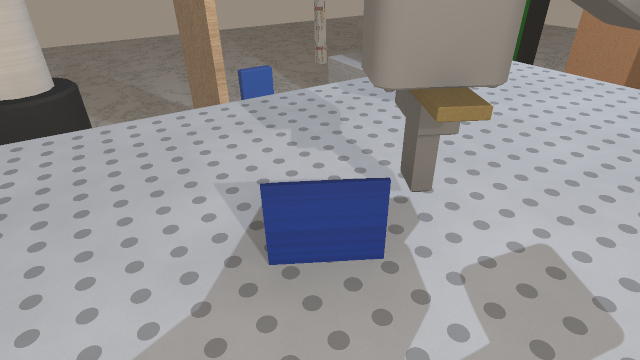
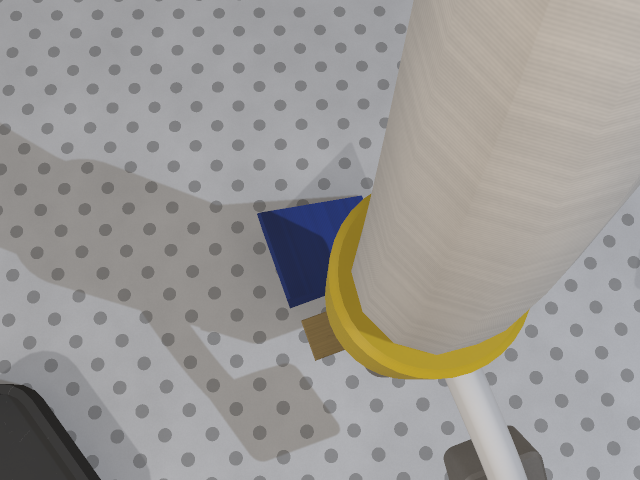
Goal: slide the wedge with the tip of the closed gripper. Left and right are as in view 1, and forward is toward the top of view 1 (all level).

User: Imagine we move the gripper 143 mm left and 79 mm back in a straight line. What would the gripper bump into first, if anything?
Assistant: The wedge
